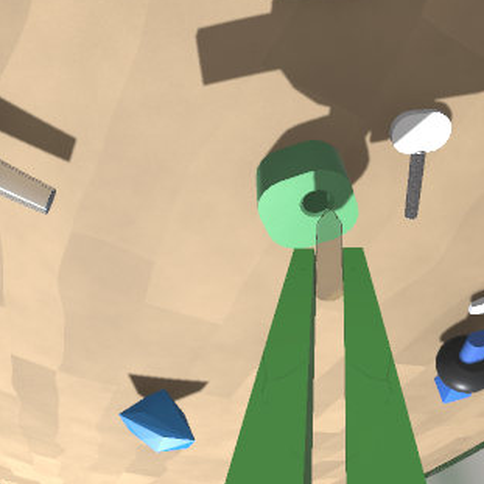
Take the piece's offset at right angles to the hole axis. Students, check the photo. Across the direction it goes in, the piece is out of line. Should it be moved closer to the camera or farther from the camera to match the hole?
Closer

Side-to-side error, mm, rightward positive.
3.6 mm

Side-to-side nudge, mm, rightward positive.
-3.6 mm

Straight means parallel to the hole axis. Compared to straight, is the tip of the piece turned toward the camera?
Yes

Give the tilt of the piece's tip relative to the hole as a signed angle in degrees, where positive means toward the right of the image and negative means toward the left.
+11.0°

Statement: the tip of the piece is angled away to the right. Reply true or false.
true
